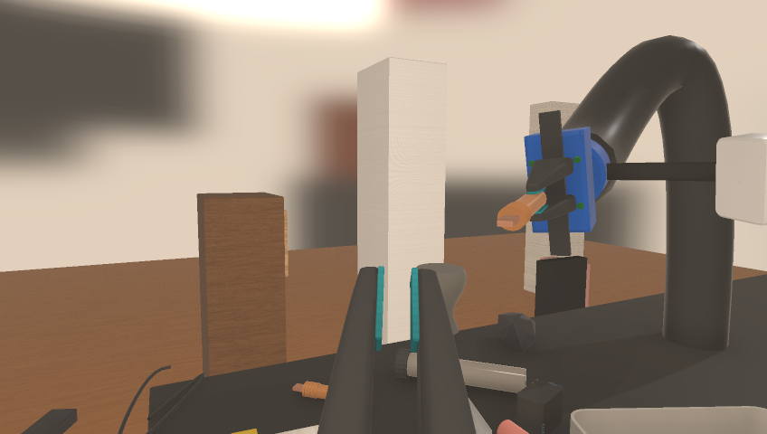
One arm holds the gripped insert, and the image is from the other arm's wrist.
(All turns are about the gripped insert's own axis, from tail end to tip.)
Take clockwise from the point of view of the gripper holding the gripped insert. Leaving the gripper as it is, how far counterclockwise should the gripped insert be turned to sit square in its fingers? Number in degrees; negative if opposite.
-3

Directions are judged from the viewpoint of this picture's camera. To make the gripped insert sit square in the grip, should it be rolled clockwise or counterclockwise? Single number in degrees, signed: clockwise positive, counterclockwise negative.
-3
